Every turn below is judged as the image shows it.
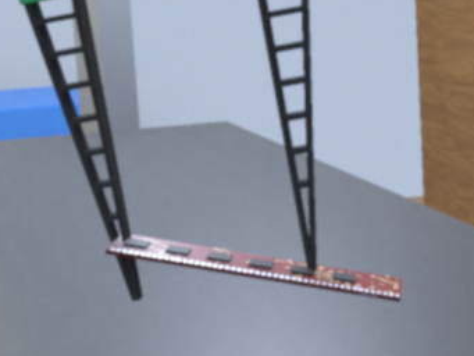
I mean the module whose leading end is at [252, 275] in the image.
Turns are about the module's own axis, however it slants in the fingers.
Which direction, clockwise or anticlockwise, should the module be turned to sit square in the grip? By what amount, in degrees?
Anticlockwise, 19°
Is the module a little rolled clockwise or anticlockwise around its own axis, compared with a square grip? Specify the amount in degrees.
Clockwise, 19°
